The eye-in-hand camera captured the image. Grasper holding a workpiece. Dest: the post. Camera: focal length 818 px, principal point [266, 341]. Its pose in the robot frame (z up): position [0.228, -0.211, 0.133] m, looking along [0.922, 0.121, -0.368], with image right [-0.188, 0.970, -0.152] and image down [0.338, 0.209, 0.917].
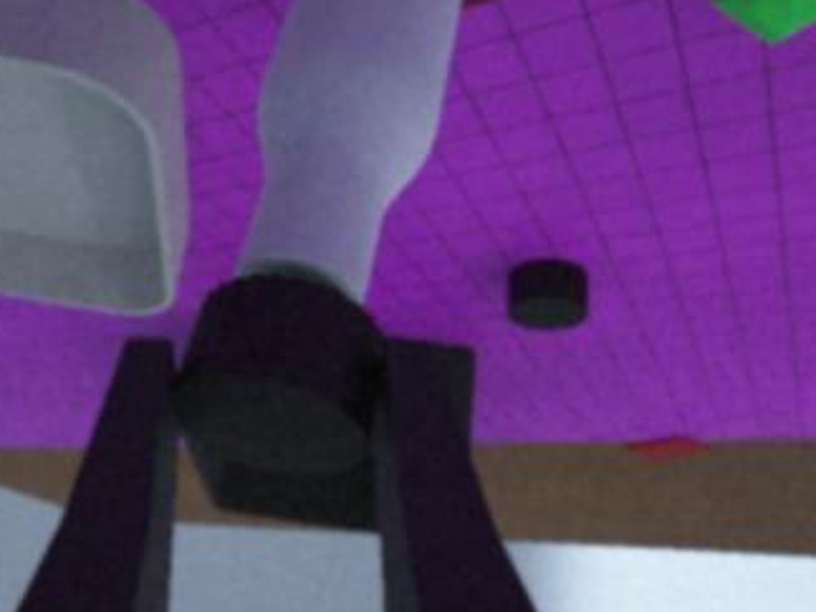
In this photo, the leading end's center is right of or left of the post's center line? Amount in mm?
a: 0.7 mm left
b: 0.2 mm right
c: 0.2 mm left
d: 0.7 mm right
d

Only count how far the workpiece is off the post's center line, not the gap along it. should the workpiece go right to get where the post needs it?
no

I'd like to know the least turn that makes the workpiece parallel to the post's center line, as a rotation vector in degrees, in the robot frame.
[0, 0, 0]

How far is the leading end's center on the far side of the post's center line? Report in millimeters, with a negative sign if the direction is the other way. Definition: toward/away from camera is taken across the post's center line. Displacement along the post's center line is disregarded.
-0.1

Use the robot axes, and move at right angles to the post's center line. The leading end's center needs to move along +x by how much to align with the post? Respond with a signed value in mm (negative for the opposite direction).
0.2

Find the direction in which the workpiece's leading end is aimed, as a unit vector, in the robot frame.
[0.16, 0.12, -0.98]

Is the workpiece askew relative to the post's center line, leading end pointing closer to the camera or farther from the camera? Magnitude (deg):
0°

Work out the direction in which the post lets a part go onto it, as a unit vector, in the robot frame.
[0.16, 0.12, -0.98]
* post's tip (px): [295, 299]
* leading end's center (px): [291, 333]
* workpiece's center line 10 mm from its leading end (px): [274, 398]
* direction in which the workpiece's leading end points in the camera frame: [0.23, -0.82, 0.52]
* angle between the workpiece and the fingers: 13°
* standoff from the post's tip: 5.5 mm
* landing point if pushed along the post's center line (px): [300, 300]
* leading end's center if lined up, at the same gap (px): [286, 332]
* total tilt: 0°
